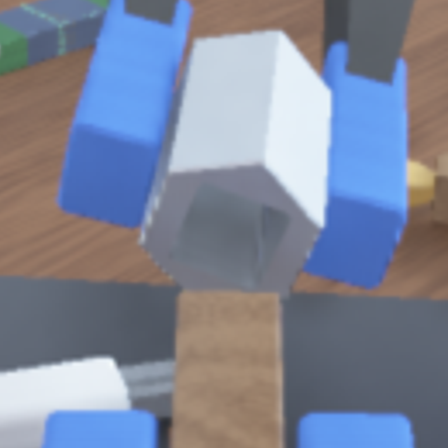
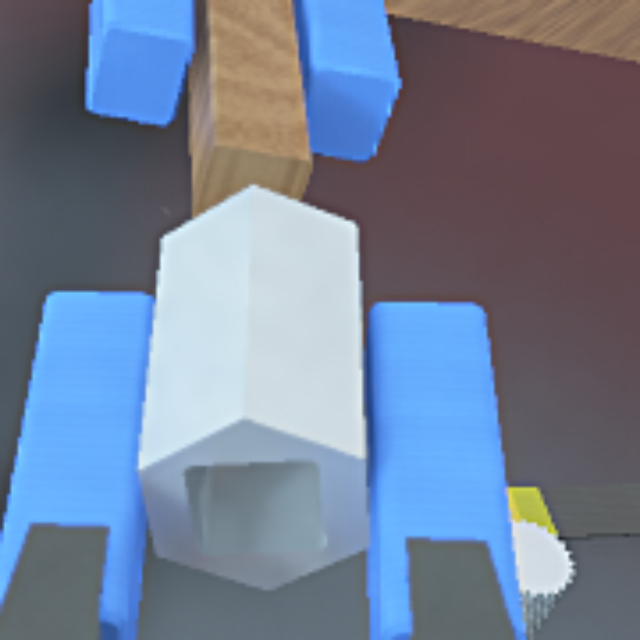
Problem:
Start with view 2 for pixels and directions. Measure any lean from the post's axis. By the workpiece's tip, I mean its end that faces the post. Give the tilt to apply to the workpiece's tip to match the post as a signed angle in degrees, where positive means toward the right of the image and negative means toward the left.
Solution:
-4°

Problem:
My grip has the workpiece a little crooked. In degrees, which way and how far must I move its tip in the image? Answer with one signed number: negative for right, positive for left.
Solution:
4°

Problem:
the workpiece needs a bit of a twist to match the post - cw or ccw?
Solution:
cw

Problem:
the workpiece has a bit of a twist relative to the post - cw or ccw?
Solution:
ccw

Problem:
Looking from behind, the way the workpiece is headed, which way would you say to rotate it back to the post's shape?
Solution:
Clockwise.

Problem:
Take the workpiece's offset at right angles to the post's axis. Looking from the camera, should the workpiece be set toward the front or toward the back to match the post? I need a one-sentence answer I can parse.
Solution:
It should be set toward the back.

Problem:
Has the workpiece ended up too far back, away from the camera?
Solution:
No

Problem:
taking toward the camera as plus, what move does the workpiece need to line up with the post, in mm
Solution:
-1.7 mm
